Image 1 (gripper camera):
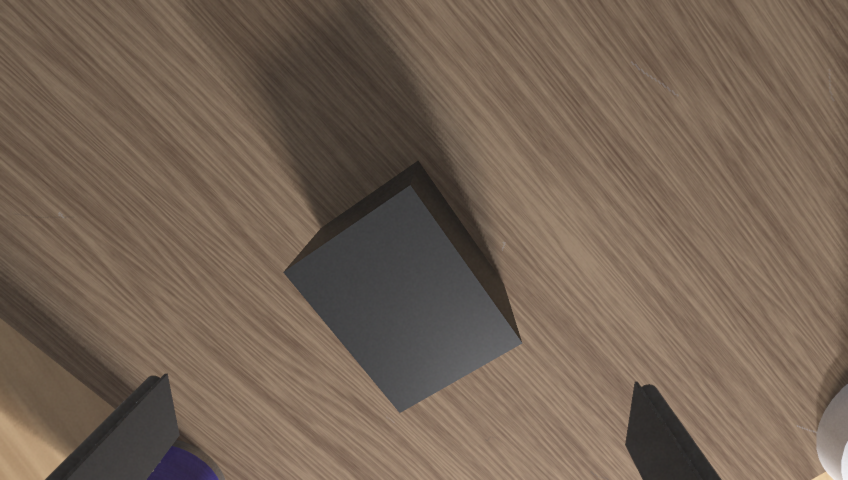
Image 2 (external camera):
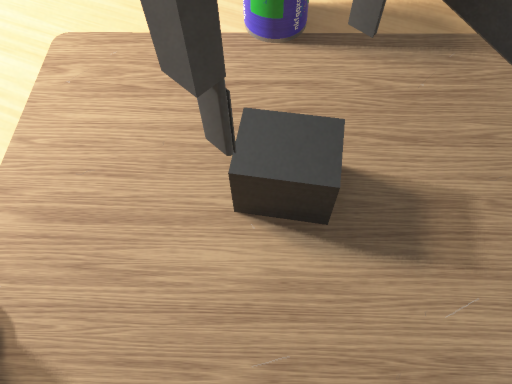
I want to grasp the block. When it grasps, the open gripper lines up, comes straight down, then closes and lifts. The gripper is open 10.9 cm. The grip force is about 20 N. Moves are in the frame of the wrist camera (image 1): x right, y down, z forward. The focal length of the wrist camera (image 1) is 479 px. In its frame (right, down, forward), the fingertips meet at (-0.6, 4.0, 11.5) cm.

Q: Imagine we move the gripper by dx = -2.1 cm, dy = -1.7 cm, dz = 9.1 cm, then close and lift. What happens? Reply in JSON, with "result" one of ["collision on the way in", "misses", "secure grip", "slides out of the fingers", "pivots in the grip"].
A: {"result": "collision on the way in"}

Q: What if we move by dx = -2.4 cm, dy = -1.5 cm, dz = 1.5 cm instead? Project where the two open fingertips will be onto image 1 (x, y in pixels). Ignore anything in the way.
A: (116, 330) and (516, 336)

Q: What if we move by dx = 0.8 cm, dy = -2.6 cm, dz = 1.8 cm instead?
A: (237, 291) and (631, 296)

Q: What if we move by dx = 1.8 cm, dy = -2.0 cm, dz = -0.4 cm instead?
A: (241, 325) and (715, 332)

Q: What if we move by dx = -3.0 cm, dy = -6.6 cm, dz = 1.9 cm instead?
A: (104, 148) and (491, 148)
